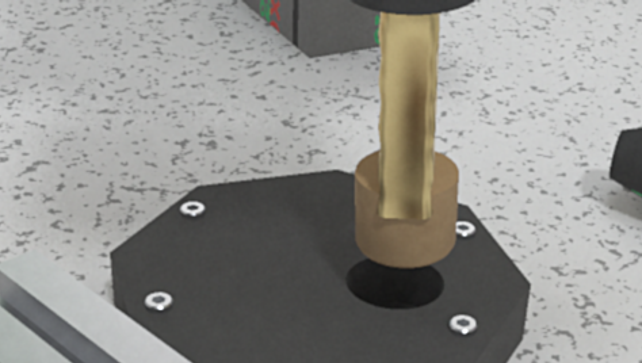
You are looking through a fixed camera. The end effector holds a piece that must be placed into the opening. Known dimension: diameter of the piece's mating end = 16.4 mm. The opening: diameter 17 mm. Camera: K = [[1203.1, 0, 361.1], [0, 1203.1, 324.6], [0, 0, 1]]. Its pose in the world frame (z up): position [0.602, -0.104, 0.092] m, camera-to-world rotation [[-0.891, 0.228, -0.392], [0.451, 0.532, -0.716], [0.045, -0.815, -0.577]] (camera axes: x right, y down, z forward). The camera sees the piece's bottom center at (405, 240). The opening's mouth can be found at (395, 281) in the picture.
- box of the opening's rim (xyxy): [345, 255, 444, 309]
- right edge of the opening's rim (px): (444, 285)
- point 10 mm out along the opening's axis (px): (398, 231)
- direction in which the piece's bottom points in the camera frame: [0.00, 0.80, 0.60]
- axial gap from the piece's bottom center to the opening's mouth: 11 mm
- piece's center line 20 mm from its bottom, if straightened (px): (413, 129)
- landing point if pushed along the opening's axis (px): (401, 295)
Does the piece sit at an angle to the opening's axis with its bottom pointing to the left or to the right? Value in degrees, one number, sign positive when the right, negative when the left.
+2.5
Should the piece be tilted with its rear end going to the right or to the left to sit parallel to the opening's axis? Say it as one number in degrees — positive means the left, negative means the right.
-2.5
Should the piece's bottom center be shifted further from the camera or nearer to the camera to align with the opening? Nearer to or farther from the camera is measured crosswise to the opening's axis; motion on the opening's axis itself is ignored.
further
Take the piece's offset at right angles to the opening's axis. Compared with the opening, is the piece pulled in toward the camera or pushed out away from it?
Pulled in
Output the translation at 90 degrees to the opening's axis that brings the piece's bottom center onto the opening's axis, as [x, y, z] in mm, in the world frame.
[-1.1, -4.1, 0.0]
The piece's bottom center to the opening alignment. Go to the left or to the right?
left
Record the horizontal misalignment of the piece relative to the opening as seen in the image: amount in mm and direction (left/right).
1 mm right
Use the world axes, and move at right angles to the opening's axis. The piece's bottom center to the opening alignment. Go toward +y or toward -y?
-y
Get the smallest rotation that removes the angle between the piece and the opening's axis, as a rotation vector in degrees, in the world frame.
[0, -3, 0]
